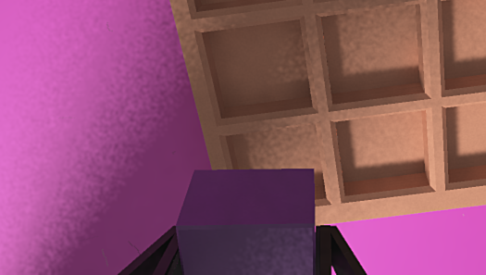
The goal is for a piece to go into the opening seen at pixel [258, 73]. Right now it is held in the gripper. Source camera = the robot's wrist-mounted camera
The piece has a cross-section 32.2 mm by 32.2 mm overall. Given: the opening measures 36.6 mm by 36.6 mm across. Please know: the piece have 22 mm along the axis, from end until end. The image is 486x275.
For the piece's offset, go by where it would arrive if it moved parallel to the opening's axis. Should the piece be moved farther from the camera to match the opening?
No

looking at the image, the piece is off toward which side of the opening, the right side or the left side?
the right side

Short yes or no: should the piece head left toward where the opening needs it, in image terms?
Yes

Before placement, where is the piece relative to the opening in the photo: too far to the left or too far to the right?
It's too far to the right.

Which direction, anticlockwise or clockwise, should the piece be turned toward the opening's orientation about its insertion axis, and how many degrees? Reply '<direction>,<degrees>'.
anticlockwise,7
